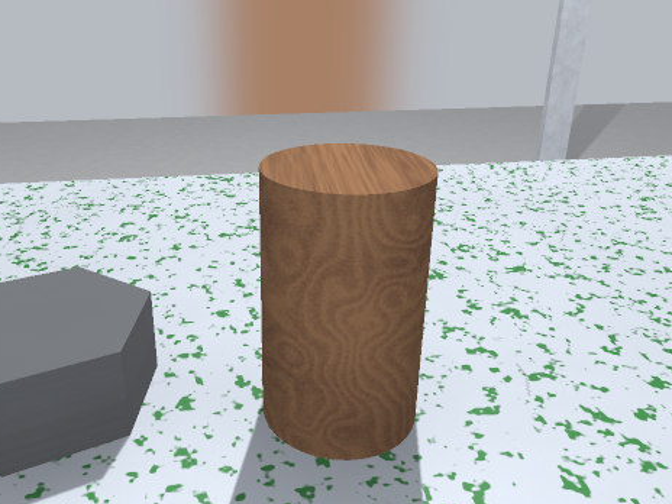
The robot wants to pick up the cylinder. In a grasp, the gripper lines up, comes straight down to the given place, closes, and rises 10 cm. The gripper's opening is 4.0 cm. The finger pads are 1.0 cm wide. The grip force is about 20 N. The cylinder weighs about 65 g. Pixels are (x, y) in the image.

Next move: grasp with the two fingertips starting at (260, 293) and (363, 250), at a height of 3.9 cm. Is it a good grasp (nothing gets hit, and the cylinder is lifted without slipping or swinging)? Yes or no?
No
